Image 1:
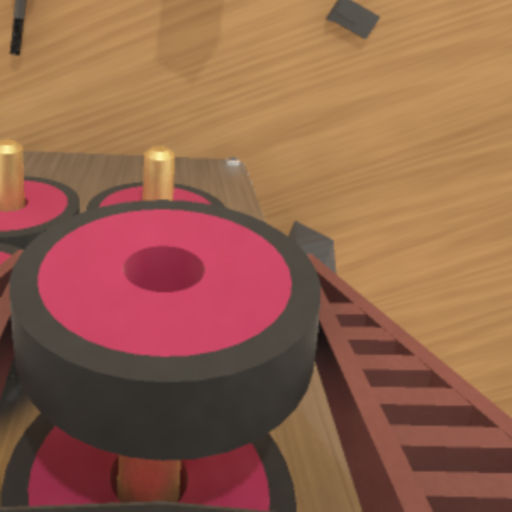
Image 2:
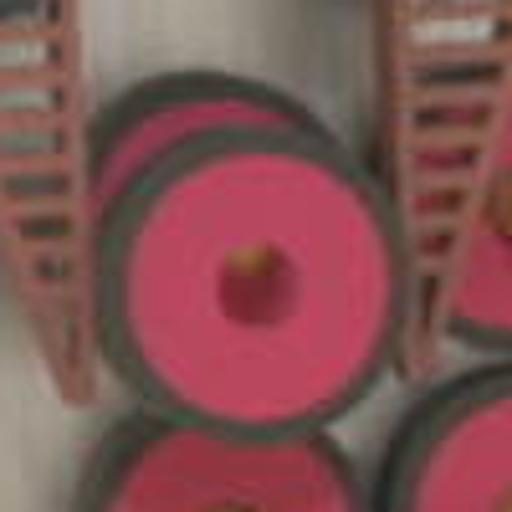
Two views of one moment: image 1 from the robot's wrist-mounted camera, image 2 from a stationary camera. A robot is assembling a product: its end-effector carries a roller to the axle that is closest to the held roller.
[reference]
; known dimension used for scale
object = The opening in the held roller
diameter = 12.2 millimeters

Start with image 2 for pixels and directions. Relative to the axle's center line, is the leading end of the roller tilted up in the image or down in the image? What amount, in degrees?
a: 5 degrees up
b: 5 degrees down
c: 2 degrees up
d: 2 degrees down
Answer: d
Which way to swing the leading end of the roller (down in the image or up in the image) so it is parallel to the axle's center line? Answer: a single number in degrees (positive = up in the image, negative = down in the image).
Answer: 2
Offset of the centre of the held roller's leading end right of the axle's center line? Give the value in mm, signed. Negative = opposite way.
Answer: -1.2
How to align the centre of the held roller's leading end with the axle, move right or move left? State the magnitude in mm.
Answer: 1.2 mm right
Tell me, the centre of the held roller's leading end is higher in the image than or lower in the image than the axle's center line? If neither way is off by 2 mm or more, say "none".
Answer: lower
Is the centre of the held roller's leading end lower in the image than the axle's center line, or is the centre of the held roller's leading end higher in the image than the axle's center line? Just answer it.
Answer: lower
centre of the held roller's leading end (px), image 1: (163, 335)
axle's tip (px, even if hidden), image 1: (153, 365)
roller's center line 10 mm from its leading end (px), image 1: (163, 280)
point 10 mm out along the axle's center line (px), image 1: (155, 306)
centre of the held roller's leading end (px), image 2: (237, 280)
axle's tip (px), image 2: (243, 241)
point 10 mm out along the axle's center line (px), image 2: (259, 248)
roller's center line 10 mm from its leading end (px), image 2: (255, 286)
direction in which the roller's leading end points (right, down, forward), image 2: [-0.29, -0.15, 0.95]
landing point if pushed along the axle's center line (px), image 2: (235, 279)
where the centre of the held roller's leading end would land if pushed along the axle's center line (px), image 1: (163, 341)
